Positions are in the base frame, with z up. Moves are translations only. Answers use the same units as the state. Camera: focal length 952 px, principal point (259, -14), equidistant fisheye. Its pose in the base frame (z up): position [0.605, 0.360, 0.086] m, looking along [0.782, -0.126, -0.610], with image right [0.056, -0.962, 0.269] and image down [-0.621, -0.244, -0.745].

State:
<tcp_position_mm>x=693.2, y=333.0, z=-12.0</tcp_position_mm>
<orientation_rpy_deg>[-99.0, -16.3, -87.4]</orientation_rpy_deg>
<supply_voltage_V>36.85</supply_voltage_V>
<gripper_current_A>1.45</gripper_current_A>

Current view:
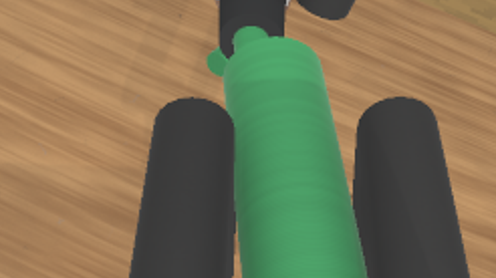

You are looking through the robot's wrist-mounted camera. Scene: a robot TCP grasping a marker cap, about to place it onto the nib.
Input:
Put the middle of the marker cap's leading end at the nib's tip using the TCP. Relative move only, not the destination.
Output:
x=3.8, y=2.5, z=-5.2
